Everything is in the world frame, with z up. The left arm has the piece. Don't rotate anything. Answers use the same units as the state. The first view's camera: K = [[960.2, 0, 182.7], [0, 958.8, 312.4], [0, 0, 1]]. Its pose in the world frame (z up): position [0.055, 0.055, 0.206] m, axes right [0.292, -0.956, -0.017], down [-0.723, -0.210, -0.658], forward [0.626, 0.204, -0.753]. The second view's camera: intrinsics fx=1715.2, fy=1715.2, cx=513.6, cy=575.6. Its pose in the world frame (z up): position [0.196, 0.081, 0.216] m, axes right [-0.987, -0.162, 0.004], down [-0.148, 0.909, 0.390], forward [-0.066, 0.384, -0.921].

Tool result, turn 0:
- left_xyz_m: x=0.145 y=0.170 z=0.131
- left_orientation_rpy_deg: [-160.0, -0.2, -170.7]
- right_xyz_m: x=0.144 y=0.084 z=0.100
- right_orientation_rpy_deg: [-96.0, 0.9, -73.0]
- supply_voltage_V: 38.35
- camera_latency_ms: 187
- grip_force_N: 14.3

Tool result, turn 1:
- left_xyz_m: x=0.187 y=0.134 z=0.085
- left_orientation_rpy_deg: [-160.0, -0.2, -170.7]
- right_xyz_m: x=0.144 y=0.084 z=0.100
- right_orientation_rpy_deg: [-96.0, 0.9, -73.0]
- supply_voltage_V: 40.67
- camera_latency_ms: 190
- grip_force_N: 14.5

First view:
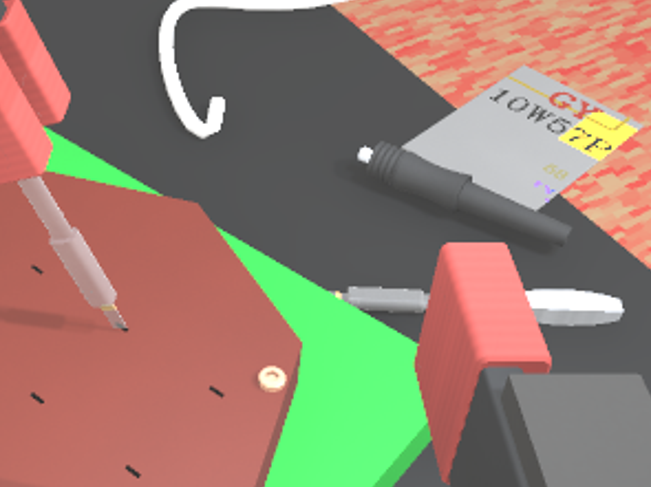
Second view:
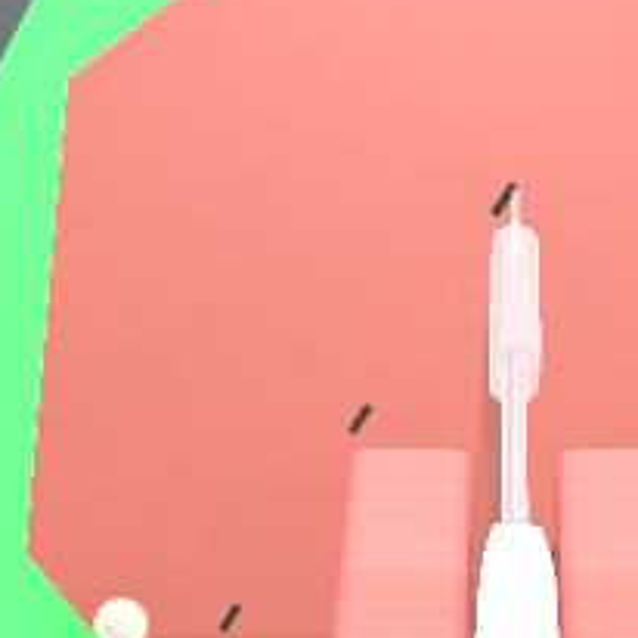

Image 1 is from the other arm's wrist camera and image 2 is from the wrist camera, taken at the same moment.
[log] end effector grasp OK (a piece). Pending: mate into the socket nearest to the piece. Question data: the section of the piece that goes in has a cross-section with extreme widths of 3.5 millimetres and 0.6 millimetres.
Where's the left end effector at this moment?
x=0.187 y=0.134 z=0.085
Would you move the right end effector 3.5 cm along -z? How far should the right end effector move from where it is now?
x=0.000 y=0.000 z=-0.035
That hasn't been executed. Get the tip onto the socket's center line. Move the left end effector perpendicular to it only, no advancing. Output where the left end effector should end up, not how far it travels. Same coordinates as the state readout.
x=0.188 y=0.134 z=0.085
